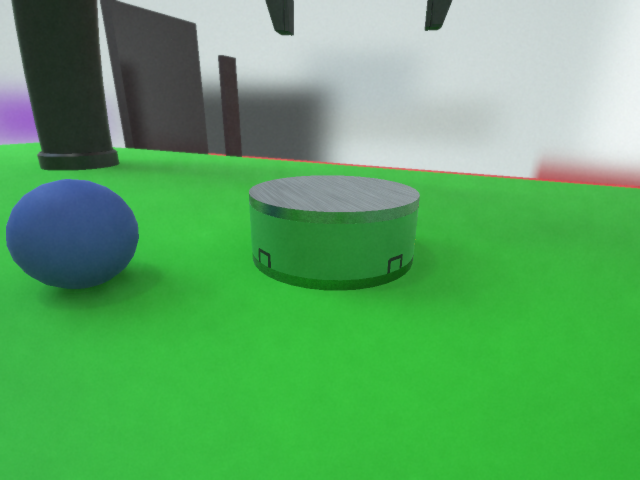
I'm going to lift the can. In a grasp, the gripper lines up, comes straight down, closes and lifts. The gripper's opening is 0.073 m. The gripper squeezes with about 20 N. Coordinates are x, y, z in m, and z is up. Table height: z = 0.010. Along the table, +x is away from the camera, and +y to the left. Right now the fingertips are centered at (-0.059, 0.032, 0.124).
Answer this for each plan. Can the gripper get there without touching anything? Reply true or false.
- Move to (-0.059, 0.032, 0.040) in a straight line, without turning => true
